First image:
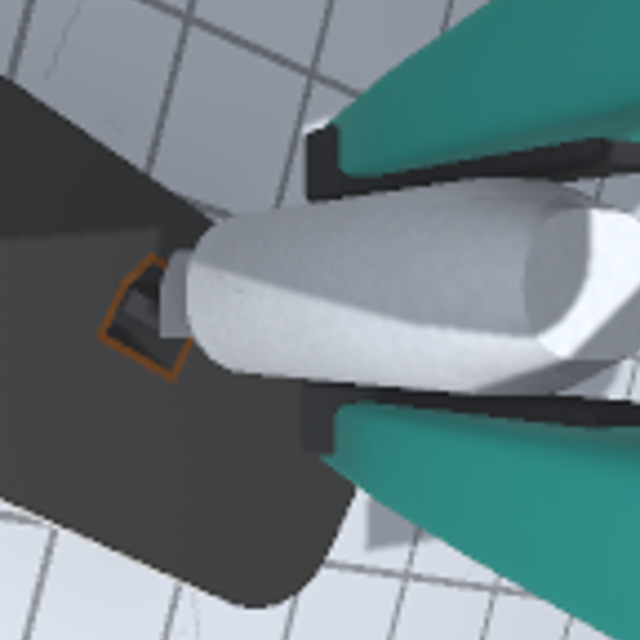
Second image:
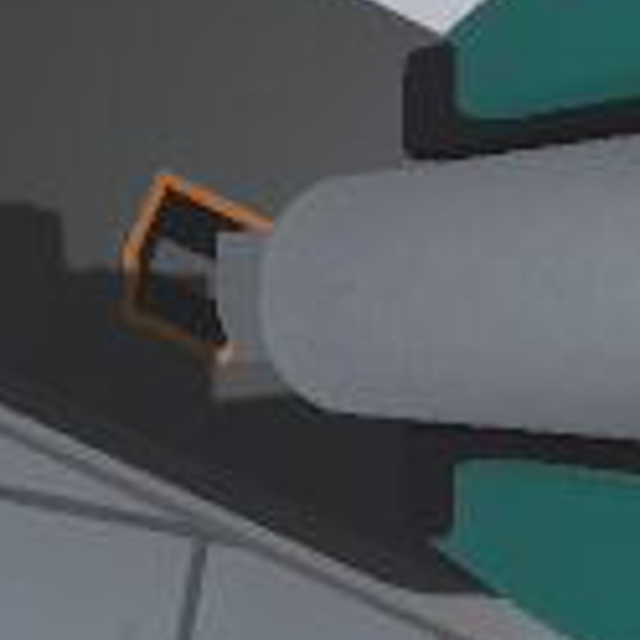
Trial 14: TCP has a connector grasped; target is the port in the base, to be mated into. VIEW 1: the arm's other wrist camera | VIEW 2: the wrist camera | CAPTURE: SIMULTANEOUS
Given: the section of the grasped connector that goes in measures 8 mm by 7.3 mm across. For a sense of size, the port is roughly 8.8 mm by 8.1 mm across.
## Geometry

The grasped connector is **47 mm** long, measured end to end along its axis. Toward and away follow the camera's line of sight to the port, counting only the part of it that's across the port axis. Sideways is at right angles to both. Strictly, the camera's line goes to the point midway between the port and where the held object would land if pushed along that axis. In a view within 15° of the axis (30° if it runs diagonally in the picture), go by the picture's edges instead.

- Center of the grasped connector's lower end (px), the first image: [200, 295]
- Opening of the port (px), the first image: [156, 315]
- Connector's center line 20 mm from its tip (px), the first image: [323, 292]
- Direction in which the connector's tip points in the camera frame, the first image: [-0.37, -0.01, 0.93]
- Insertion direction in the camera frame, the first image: [-0.54, -0.14, 0.83]
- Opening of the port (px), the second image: [203, 272]
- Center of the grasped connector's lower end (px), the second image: [276, 297]
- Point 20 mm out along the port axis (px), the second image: [293, 214]
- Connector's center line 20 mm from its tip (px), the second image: [465, 293]
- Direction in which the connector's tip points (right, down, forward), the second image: [-0.37, -0.01, 0.93]
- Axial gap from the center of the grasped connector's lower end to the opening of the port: 9.2 mm
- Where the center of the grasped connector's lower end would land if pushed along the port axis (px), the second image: [236, 318]
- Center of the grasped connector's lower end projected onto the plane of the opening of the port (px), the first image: [141, 283]
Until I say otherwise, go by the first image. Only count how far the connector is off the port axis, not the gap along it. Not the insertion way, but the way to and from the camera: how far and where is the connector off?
2.5 mm too close to the camera
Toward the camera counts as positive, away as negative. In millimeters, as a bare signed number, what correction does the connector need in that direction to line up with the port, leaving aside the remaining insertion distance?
-2.5
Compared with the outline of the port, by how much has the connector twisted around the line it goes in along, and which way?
Anticlockwise, 26°.
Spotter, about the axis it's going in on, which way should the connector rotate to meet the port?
Clockwise
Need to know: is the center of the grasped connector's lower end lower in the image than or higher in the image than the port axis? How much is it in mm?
2.6 mm higher
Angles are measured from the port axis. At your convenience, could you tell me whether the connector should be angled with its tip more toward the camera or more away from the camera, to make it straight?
Toward
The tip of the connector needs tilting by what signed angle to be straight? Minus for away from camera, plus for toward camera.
+12°
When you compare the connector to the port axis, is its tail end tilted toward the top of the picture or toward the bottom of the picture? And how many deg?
5 degrees up
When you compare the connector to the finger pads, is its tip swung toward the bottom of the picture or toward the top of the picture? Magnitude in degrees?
0 degrees
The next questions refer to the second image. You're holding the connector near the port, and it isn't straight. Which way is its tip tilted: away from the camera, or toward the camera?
toward
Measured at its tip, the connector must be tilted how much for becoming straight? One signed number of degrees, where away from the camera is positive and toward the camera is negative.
+6°
